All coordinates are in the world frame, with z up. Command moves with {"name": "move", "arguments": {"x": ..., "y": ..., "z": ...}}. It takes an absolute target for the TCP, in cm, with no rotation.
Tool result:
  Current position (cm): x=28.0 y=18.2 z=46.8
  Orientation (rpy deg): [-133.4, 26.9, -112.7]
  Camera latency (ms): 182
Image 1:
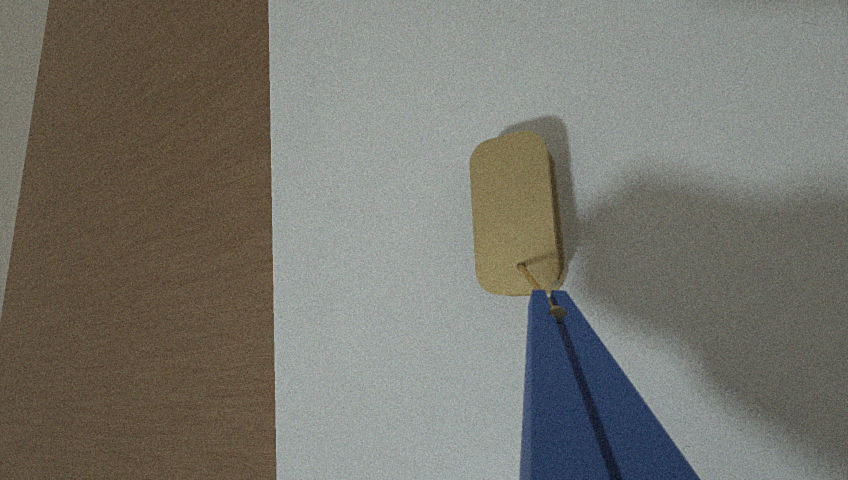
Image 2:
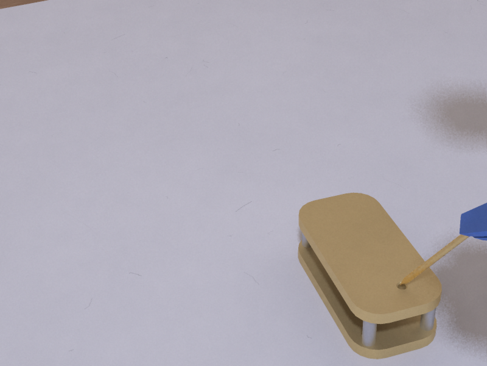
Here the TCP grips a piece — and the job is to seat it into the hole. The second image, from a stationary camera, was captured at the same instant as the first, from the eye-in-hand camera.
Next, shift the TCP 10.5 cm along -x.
{"name": "move", "arguments": {"x": 17.5, "y": 18.2, "z": 46.8}}
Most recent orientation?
[-133.4, 26.9, -112.7]
